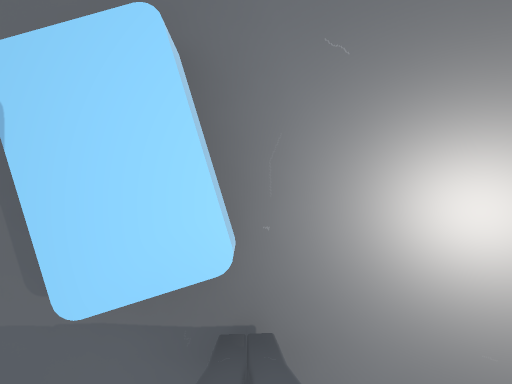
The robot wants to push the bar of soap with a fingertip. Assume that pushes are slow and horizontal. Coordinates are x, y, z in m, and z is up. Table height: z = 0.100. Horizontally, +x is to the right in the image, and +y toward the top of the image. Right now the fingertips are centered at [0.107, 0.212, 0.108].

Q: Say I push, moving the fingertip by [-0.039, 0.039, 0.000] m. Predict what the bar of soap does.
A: It slides, and turns clockwise by about 15° (seen from above).

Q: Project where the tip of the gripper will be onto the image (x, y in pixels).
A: [134, 251]

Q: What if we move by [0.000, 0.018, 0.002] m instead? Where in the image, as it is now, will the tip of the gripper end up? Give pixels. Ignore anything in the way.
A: [247, 314]

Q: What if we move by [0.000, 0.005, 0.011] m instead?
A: [247, 366]
